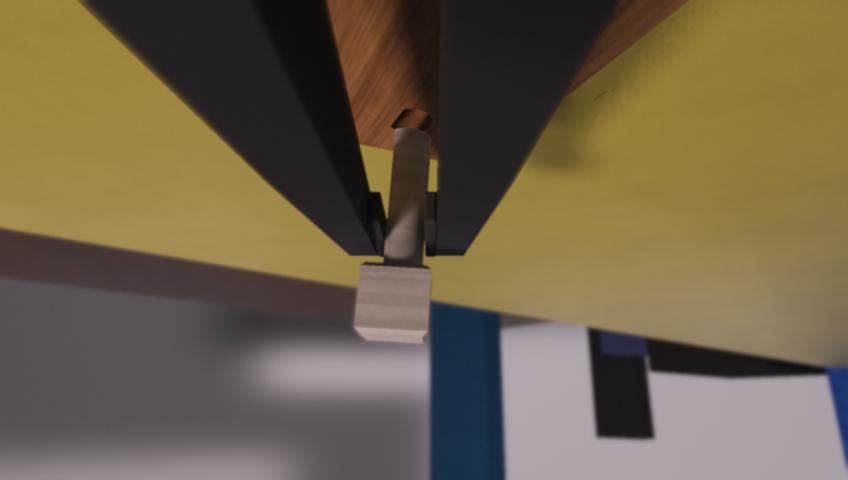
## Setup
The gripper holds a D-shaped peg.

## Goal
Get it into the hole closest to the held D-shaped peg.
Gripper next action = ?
Swing the D-shaped peg's back end 4° right, pivoting on its leading end. Twist it 25° clockwise, as seen from its back end. Then slide it straight in.
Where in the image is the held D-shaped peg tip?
[409, 139]
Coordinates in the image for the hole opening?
[409, 121]
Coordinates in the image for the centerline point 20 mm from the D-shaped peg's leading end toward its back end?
[402, 220]
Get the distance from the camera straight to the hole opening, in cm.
12.7 cm
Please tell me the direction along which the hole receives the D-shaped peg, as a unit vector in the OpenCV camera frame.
[0.00, -0.96, 0.29]
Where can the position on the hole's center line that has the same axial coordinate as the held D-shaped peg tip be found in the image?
[409, 139]
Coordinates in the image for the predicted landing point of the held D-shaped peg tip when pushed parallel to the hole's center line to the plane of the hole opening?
[409, 121]
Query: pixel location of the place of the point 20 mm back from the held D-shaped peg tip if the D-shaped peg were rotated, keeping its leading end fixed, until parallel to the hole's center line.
[408, 220]
